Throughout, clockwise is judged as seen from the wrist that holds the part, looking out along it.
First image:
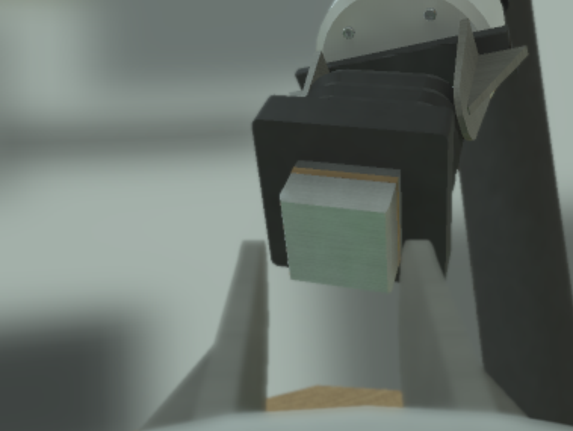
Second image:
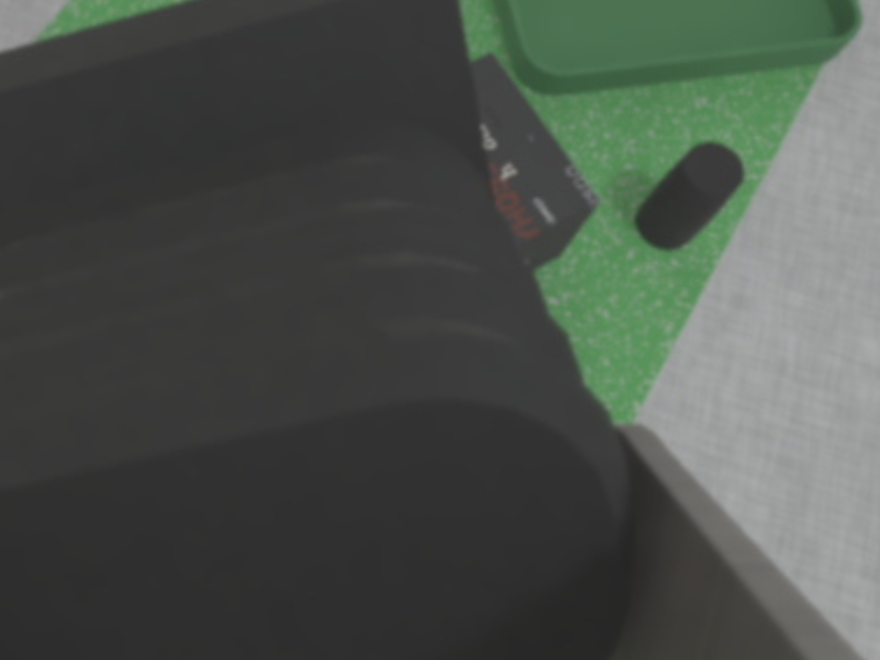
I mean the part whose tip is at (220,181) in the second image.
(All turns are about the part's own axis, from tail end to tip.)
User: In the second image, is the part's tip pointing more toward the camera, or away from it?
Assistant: away

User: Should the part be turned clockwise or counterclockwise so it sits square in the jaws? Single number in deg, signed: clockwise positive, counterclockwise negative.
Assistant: 16

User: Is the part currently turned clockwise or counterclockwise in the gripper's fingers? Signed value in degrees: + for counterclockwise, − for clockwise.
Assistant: 16
